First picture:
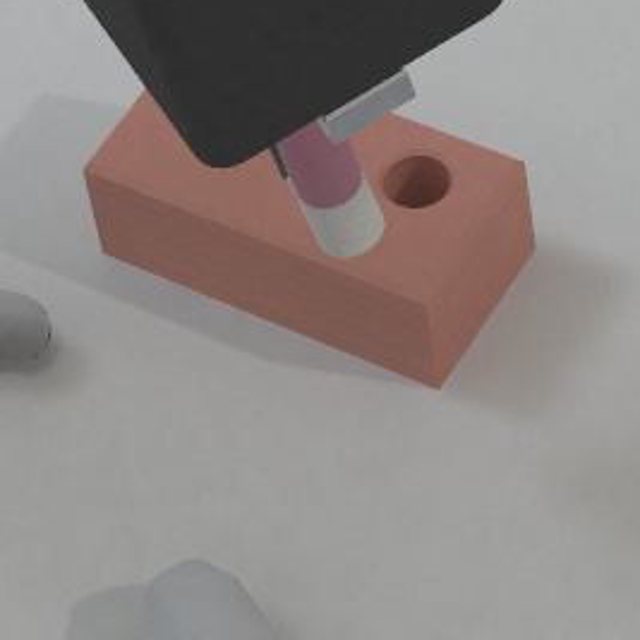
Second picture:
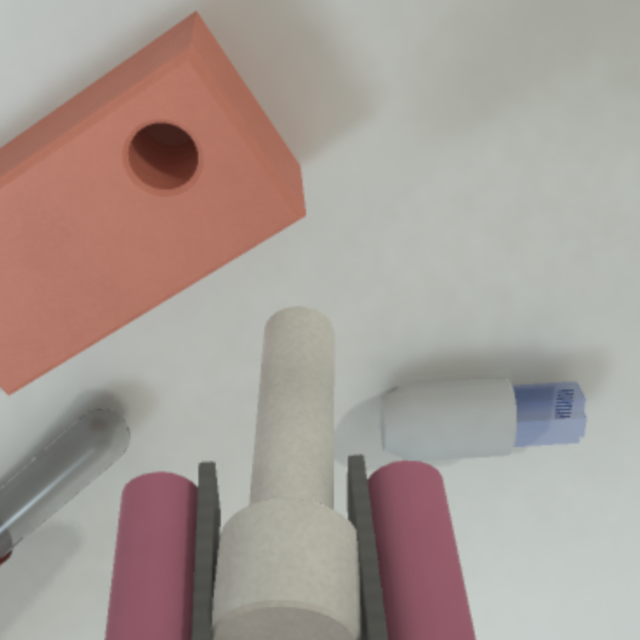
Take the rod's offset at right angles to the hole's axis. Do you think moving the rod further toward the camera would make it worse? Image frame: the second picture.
No

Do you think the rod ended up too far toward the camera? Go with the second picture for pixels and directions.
No

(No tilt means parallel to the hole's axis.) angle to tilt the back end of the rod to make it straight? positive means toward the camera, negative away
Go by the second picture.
+10°

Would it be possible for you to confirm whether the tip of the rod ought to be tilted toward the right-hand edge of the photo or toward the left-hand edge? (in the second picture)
It ought to be tilted toward the left-hand edge.

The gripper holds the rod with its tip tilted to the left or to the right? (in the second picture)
The tip is tilted to the right.

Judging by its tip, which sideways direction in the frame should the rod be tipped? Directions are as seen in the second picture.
Left

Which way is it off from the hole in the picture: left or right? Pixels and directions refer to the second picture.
Right
